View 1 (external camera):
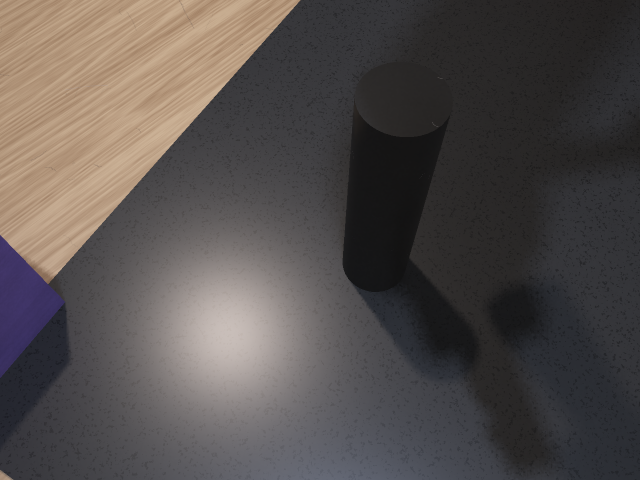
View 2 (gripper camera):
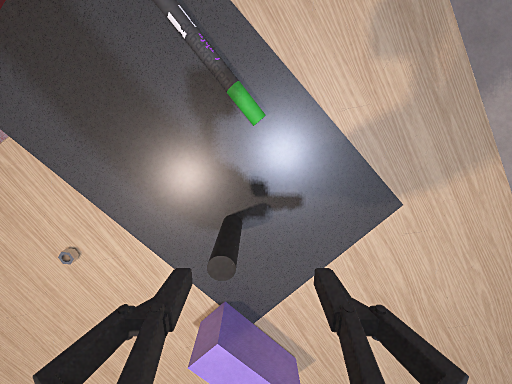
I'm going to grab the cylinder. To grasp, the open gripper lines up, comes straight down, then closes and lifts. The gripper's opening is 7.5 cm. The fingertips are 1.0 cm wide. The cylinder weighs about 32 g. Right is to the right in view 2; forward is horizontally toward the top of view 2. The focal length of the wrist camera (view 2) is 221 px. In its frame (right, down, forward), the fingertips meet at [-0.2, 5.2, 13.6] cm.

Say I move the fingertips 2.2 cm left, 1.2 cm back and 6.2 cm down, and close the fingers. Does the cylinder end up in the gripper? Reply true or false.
true

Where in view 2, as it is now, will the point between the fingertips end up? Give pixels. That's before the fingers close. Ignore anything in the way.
[229, 244]

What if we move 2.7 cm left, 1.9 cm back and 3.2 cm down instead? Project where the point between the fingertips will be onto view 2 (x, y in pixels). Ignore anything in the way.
[219, 271]
